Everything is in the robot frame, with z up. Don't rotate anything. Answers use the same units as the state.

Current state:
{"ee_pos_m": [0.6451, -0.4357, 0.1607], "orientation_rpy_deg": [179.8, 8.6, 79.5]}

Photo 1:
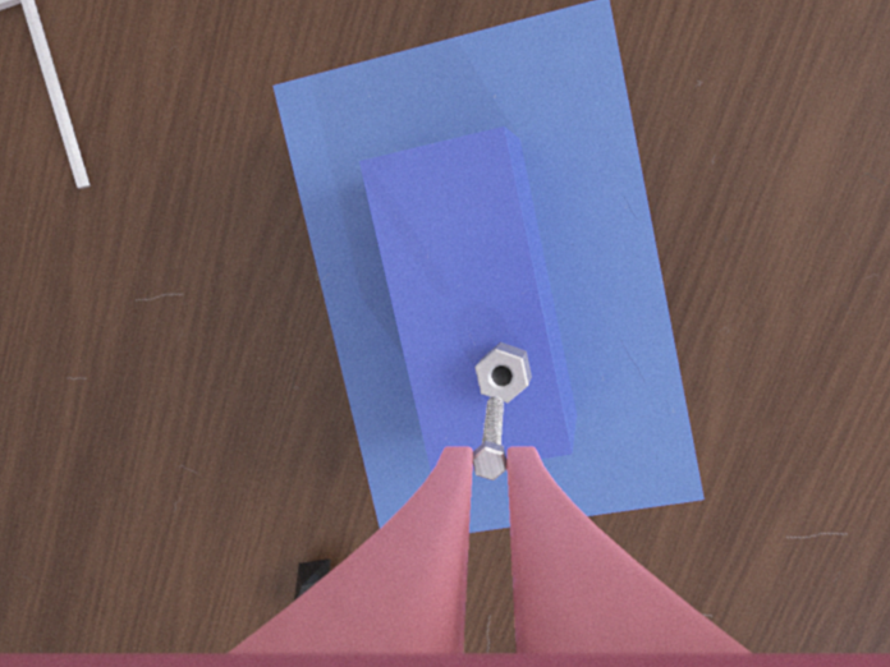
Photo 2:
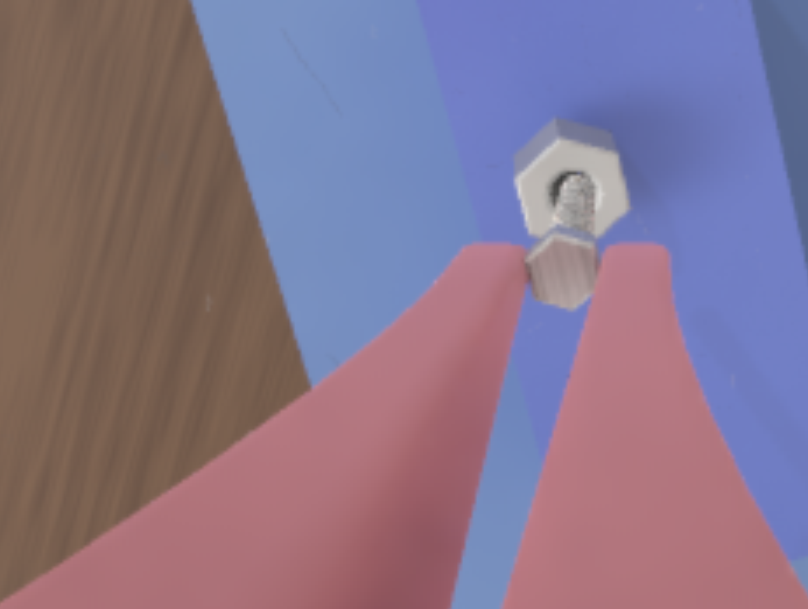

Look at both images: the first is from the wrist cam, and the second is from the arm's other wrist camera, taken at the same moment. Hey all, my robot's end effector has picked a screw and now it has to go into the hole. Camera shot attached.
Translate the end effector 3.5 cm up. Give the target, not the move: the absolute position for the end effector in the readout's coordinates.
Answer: [0.6451, -0.4357, 0.1957]
